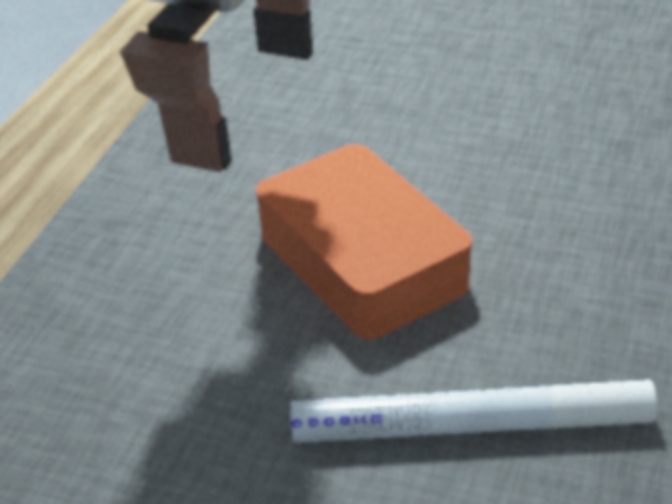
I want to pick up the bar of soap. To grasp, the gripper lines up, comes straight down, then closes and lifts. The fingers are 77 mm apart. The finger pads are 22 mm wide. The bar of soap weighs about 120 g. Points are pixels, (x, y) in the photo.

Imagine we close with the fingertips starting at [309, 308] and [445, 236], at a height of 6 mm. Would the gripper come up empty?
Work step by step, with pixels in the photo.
Way in: clear.
The fingers overlap it by 22 mm from their tips.
Width at the pads: 61 mm
Once gripped, the pads press on it head-on.
Weight: about 120 g
Center of mass: [361, 236], 16 mm horizontally from the middle of where it's gripped
The pads can hold that.
Answer: No
